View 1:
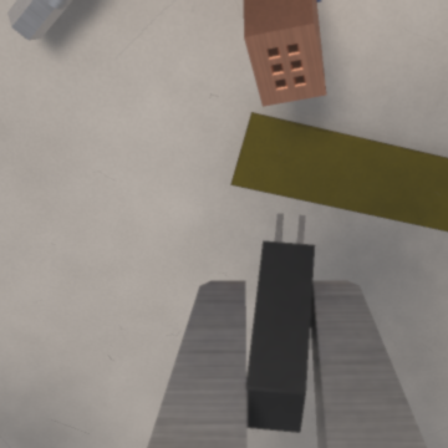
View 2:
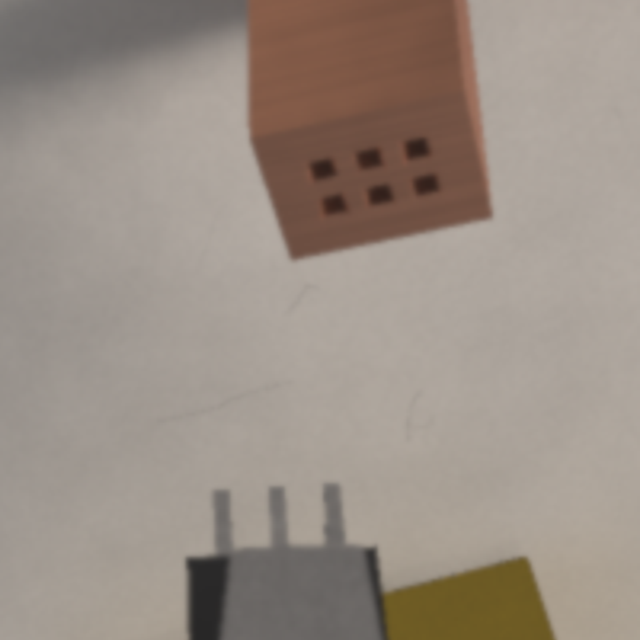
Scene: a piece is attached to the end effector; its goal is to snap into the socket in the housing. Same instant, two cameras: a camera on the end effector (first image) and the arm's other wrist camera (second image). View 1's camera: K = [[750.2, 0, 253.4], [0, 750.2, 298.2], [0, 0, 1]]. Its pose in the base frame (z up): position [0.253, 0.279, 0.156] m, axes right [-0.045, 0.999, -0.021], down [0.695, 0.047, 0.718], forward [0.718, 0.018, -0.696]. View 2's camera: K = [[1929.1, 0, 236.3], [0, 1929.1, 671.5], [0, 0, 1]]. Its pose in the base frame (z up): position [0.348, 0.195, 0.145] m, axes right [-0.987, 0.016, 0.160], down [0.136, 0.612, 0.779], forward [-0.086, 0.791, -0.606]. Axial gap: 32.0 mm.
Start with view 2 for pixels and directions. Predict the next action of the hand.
Tilt the piece's tail end 2 degrees to the left and 6 degrees away from the viewer, pivoting on its leading end. Turn it 13 degrees anticlockwise, as seen from its tail end. Move the piece 0.008 m to the right and 0.001 m away from the viewer. Then slide it straight in.
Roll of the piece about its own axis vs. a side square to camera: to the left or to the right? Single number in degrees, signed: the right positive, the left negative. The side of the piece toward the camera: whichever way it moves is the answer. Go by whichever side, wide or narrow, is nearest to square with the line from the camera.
1
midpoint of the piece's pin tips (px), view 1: (290, 231)
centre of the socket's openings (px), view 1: (286, 67)
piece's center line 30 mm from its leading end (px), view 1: (276, 389)
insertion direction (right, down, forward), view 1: [-0.01, -0.82, 0.57]
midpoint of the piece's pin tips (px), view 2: (277, 512)
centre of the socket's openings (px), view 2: (373, 179)
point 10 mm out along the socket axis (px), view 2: (380, 273)
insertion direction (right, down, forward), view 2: [0.00, -0.82, 0.58]
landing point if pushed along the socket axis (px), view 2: (270, 179)
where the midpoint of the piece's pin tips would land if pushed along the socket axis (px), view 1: (283, 100)
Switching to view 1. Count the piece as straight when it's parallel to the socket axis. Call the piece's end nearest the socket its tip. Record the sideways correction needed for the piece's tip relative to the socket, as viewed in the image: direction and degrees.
Left, 6°
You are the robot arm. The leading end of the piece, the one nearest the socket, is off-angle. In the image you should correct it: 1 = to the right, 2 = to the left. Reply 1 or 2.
2
